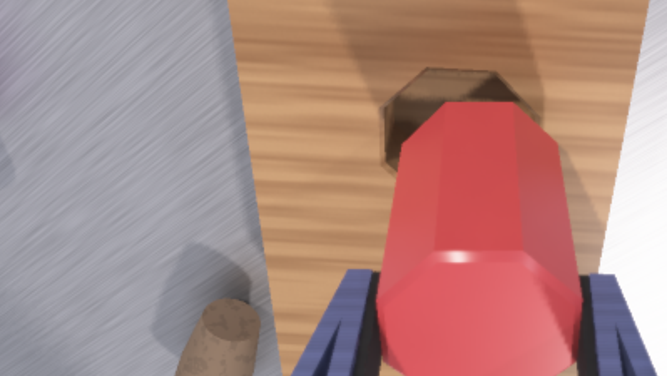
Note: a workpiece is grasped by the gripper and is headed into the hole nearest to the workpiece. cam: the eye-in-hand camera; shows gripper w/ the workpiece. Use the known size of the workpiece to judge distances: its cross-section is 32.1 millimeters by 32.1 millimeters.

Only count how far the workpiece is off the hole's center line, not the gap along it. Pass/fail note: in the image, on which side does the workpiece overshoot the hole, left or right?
Right
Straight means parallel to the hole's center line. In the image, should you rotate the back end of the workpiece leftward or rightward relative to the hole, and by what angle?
Leftward, 2°
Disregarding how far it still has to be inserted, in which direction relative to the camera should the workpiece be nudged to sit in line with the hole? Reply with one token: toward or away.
toward
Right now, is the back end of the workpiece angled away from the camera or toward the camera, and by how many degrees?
Toward the camera, 2 degrees
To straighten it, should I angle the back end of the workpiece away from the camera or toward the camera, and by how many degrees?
Away from the camera, 2 degrees
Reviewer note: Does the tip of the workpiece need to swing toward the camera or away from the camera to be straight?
The tip needs to swing 2° toward the camera.
